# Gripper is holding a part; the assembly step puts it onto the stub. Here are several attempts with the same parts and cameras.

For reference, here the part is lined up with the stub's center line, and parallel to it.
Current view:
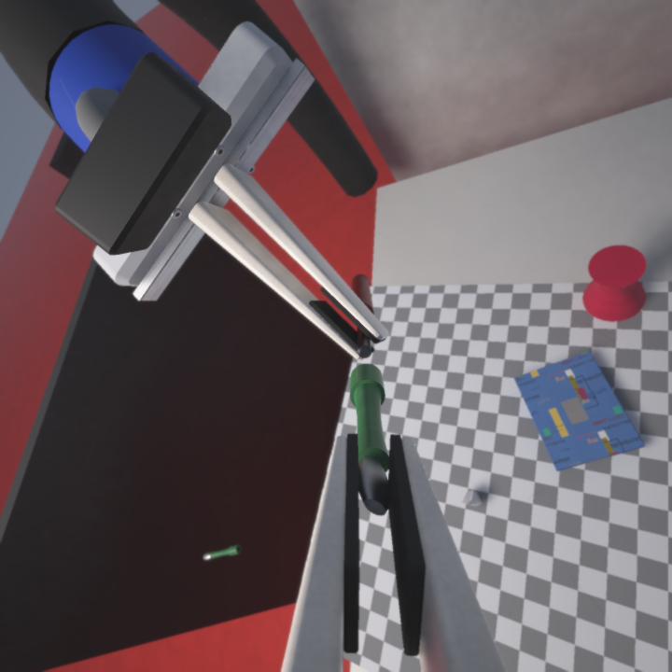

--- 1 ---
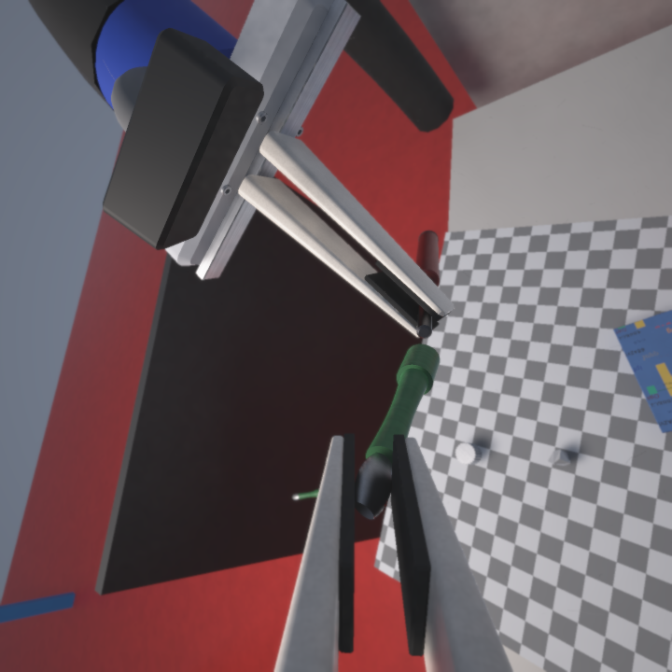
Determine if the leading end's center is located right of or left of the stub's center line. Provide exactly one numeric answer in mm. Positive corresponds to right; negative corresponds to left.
0.0
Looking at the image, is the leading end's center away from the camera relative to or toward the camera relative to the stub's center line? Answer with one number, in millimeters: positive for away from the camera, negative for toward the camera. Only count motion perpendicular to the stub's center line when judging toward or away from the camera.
-0.1
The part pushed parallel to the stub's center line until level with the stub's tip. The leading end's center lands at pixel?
(424, 332)
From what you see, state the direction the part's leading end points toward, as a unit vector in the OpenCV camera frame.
[0.37, -0.45, 0.82]
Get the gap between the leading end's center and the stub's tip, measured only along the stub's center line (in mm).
18.1 mm

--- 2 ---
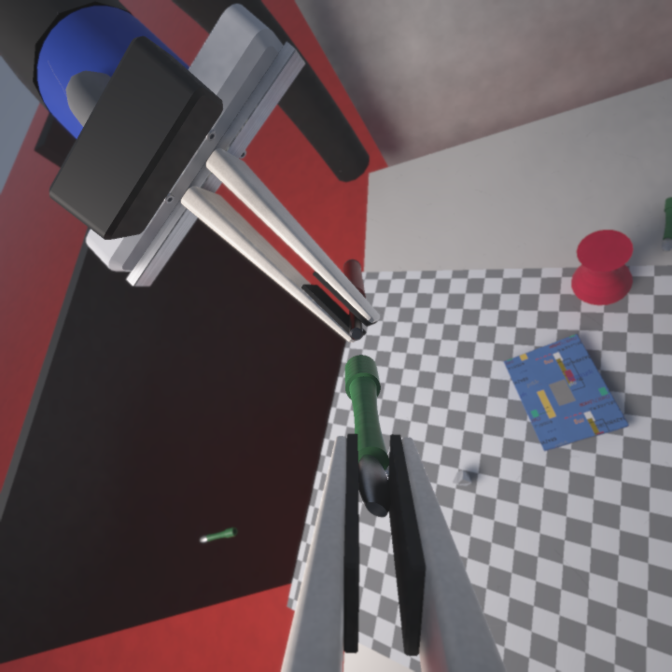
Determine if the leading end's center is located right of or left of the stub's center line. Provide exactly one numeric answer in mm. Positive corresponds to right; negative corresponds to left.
0.7
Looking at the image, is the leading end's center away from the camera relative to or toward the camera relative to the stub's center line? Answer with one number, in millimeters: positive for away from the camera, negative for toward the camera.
1.1
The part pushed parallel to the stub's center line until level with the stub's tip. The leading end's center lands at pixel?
(358, 337)
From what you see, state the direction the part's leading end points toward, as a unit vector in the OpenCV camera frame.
[0.01, -0.37, 0.93]
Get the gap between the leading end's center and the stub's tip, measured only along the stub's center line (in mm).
29.2 mm

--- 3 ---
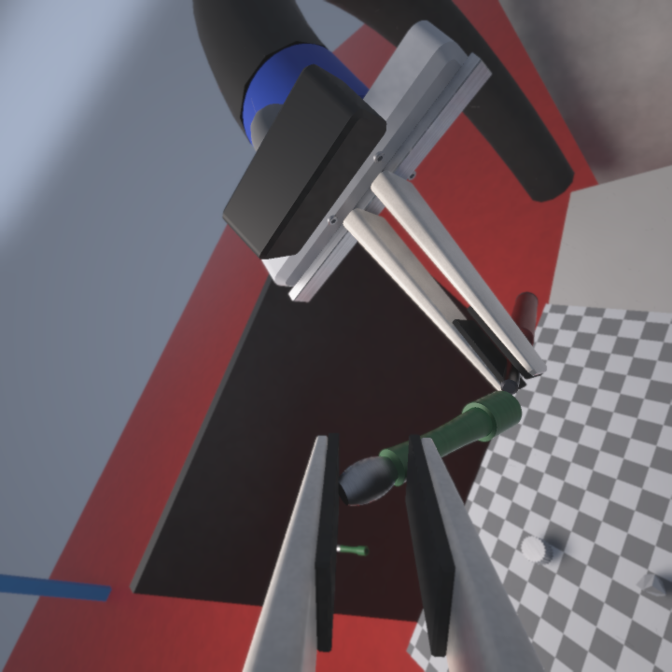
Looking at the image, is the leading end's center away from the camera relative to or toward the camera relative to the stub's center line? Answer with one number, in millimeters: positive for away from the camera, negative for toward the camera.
-1.6
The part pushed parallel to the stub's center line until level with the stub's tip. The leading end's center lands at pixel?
(509, 383)
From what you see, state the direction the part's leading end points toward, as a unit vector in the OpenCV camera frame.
[0.79, -0.18, 0.59]
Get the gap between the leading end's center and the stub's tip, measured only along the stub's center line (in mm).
18.4 mm

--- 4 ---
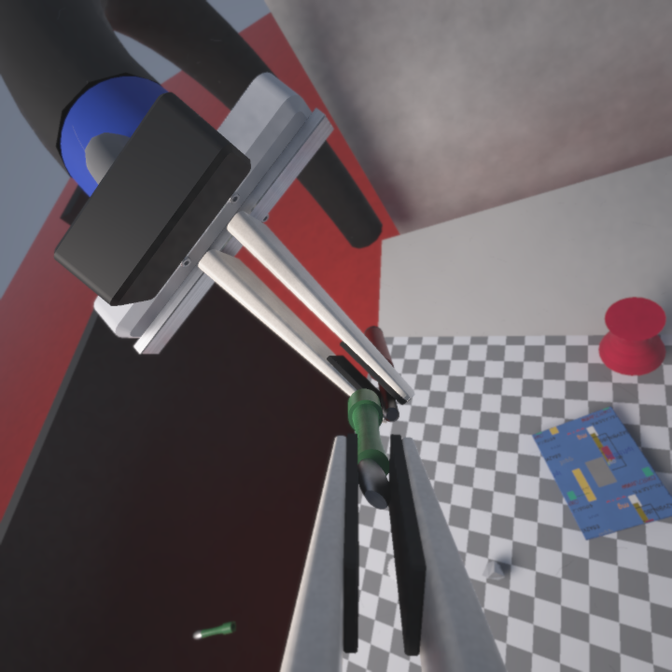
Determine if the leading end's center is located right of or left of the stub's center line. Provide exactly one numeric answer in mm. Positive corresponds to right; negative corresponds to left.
-8.6
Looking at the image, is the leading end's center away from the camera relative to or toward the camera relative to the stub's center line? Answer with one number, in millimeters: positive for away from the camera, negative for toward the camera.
-6.1
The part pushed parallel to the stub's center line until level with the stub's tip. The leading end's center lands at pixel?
(363, 402)
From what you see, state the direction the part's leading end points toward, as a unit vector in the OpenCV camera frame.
[0.03, -0.13, 0.99]
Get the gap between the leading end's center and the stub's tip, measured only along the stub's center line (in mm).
1.5 mm

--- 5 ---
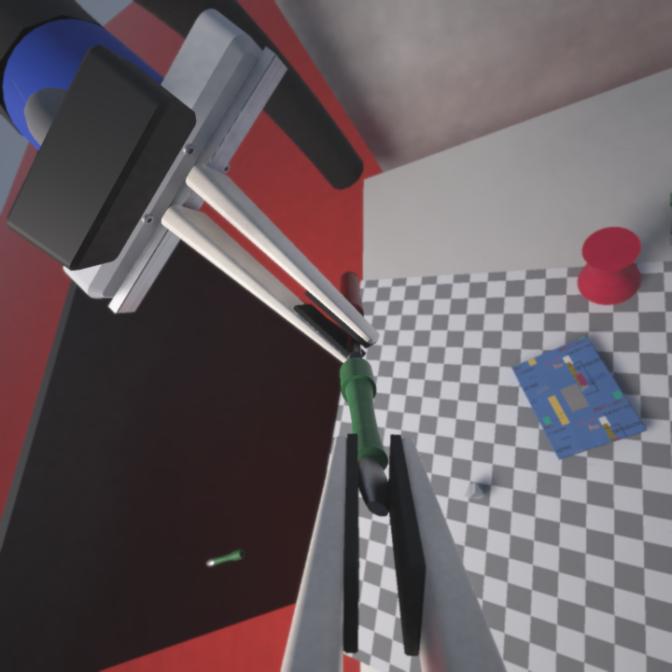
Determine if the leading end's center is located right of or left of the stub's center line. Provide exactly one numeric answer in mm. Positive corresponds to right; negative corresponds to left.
0.2
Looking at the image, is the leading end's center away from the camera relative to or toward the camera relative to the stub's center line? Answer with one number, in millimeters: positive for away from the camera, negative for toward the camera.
-1.2
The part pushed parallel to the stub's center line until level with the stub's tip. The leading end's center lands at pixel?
(354, 356)
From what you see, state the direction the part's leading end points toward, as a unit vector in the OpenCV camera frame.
[-0.02, -0.35, 0.94]
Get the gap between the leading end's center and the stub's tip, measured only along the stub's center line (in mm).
13.4 mm

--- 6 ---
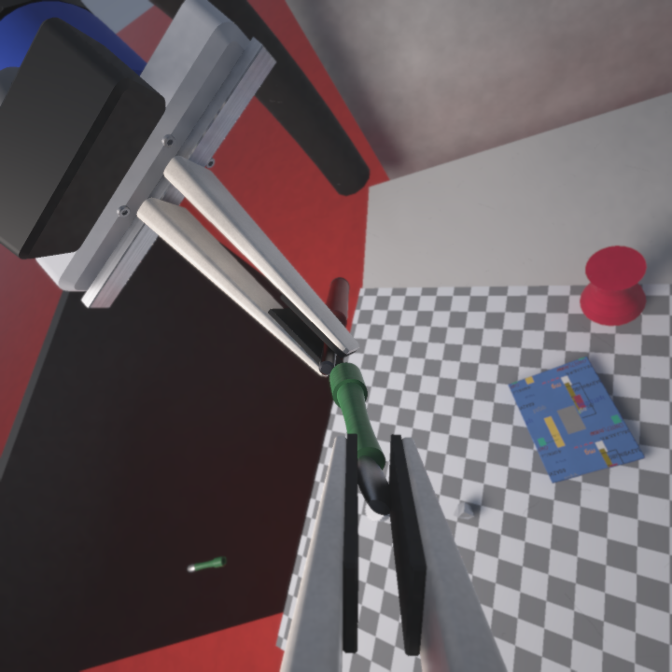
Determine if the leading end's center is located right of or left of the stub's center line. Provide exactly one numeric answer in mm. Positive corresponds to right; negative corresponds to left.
6.6
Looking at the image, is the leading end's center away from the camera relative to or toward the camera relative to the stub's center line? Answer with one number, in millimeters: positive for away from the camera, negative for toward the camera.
0.5
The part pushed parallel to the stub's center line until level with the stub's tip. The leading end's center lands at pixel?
(345, 372)
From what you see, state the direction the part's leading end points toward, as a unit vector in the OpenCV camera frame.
[-0.08, -0.32, 0.94]
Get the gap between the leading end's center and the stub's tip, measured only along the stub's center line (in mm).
3.4 mm

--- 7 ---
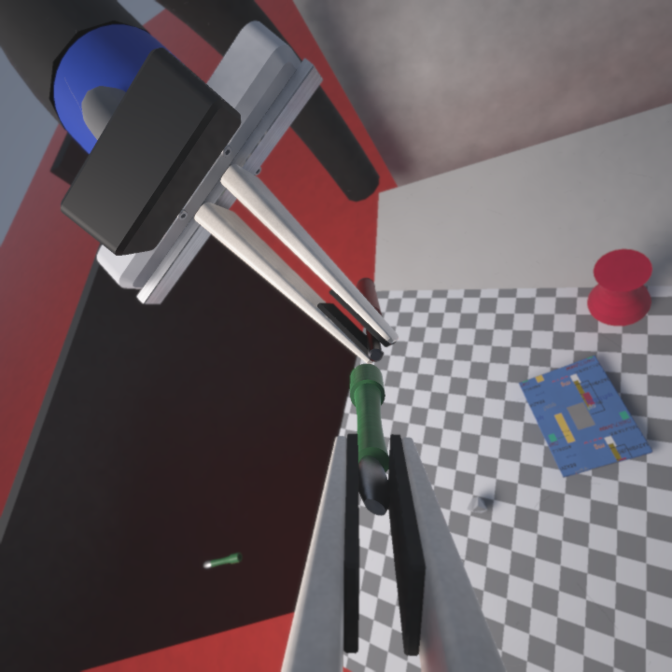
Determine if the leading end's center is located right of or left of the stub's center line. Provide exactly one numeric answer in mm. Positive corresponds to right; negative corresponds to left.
-4.0
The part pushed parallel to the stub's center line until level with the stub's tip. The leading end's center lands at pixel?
(364, 356)
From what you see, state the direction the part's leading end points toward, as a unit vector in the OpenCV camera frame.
[0.05, -0.31, 0.95]
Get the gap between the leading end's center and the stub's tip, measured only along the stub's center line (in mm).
19.3 mm
